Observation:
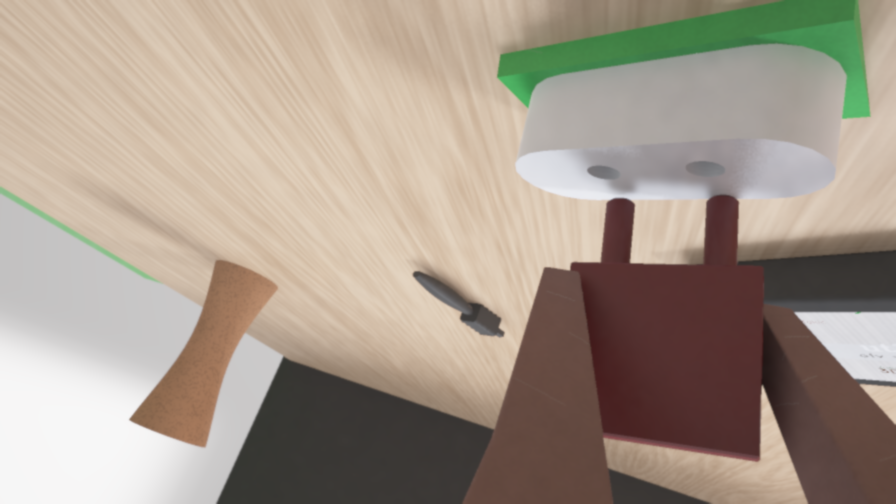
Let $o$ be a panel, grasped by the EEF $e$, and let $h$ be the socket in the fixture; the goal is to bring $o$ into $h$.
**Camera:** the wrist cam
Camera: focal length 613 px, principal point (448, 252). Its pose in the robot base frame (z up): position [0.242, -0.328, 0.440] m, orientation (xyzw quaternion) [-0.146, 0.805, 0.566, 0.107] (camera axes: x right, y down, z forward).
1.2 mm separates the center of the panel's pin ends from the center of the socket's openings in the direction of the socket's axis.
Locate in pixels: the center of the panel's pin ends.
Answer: (669, 200)
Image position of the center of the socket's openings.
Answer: (651, 171)
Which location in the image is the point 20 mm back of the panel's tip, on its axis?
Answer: (662, 304)
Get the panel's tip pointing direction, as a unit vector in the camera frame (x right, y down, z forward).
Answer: [0.17, -0.94, 0.29]
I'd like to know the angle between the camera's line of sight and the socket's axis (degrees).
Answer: 67
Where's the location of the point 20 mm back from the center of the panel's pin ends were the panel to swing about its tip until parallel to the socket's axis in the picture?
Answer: (651, 304)
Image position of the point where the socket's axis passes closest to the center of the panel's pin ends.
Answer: (650, 177)
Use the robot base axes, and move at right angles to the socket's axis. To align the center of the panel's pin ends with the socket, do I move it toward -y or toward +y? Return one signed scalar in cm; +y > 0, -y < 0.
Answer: -0.76
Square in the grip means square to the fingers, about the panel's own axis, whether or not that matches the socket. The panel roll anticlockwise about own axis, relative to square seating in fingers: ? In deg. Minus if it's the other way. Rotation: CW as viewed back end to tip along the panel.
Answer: 28
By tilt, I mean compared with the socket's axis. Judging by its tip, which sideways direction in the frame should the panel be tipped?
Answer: Right
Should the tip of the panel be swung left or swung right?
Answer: It should be swung right.
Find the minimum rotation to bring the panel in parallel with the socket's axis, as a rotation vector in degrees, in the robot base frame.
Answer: [-4, 4, -1]
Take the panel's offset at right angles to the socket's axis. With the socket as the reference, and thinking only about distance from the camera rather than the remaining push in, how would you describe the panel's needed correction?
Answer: Closer to the camera
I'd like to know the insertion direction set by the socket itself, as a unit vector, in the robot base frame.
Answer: [0.11, -0.12, -0.99]
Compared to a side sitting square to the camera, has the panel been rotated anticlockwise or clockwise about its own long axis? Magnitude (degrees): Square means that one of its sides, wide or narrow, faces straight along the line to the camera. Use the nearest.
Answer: 9° anticlockwise
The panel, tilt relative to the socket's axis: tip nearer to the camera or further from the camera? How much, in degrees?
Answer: 3° further
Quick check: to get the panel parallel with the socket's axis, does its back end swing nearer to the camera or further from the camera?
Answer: Further
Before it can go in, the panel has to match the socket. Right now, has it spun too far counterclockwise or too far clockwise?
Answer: clockwise
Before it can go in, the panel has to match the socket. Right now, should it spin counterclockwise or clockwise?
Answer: counterclockwise
